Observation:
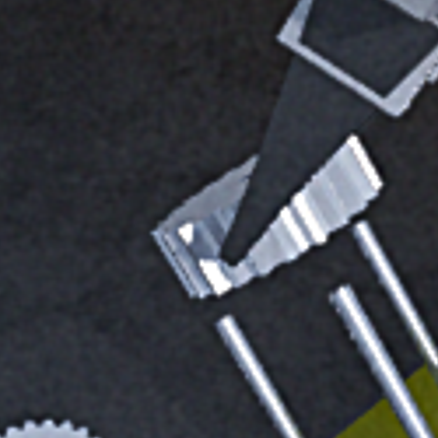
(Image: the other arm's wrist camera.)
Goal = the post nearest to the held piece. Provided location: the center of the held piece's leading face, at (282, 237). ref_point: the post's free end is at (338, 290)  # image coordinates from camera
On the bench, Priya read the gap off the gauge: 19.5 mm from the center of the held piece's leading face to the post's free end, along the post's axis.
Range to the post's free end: 26.6 cm
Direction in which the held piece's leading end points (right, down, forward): [0.52, 0.82, 0.22]
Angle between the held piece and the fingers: 62°
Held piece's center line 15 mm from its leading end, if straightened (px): (251, 183)
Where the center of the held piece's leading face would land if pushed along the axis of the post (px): (321, 306)
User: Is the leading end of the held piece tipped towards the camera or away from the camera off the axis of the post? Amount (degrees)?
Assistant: Away, 5°
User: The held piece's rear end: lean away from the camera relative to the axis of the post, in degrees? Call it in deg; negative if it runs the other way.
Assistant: -5
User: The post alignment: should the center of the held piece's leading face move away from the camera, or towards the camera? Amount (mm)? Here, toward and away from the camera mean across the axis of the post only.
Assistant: Hard to tell from this view: somewhere between 2 mm towards and 18 mm away. A closer look or another angle would help.
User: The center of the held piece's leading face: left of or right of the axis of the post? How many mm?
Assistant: Left, 6 mm
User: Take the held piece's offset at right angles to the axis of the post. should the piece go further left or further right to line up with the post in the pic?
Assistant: further right
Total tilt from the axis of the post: 5°
